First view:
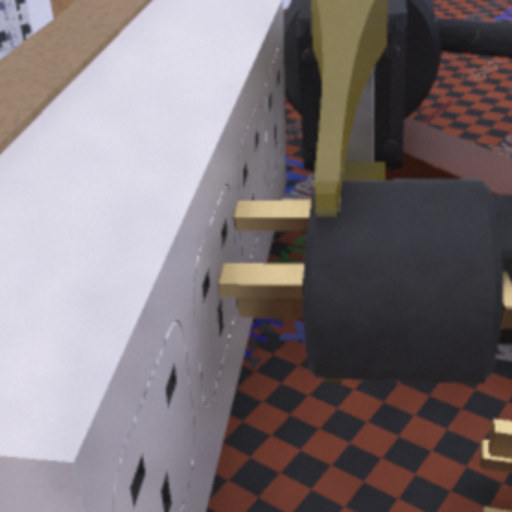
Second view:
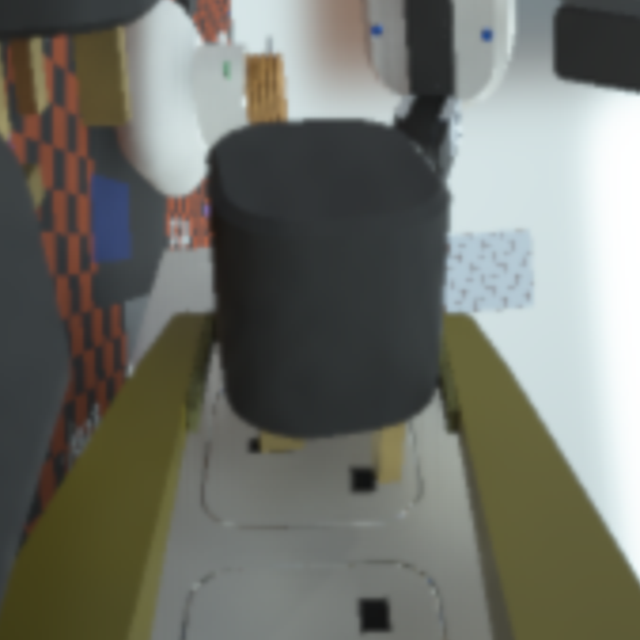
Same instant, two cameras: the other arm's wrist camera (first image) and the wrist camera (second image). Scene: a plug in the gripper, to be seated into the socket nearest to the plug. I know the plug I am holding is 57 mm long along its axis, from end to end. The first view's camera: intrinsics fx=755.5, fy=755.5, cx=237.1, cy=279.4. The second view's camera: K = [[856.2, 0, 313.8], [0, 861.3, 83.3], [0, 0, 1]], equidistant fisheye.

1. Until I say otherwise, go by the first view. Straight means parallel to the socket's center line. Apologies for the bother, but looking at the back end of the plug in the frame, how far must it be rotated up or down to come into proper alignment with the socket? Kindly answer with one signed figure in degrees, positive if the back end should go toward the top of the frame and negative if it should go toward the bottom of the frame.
-2.2°
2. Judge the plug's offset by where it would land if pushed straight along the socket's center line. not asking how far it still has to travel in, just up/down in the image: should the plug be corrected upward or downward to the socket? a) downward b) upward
a
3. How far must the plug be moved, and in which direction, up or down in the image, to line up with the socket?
3.7 mm down
